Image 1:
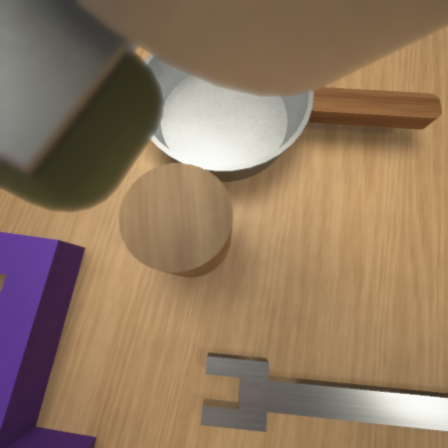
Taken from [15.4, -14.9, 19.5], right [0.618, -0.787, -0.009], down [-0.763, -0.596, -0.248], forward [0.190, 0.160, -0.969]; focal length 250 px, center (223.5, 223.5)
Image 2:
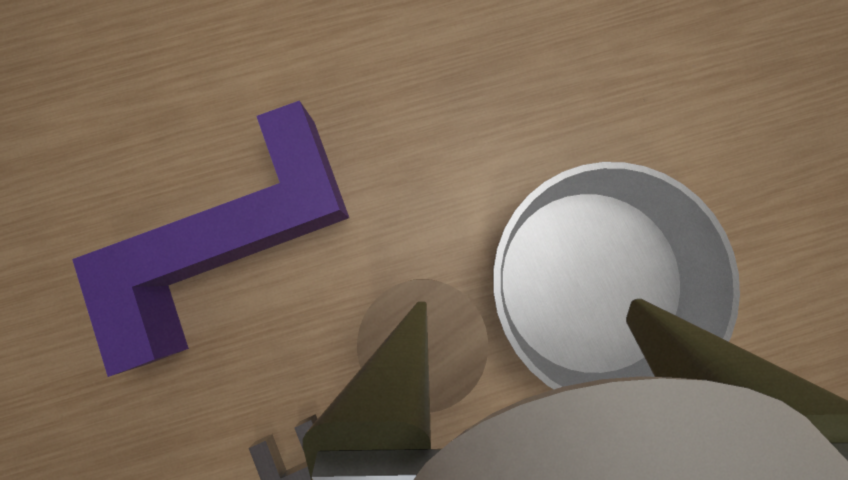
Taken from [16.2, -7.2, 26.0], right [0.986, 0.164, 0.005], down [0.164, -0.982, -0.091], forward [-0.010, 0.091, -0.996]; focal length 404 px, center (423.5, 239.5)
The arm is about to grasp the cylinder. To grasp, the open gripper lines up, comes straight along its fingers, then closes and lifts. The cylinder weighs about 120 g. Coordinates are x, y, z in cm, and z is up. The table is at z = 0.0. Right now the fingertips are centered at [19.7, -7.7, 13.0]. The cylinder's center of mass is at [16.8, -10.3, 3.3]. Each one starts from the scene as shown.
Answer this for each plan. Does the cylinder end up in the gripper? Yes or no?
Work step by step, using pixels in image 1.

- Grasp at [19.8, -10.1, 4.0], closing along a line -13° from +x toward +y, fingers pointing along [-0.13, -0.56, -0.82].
Open fingertips: [171, 217] and [247, 162]
Their height above the table: 4.0 cm
Way in: a finger hits the cylinder at [140, 177].
Answer: No

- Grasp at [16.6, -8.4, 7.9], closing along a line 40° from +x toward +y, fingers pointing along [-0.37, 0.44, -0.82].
Open fingertips: [142, 131] and [136, 249]
Their height above the table: 7.9 cm
Way in: clear.
Between the pads: nothing. They close 1.3 cm short of it.
Answer: No
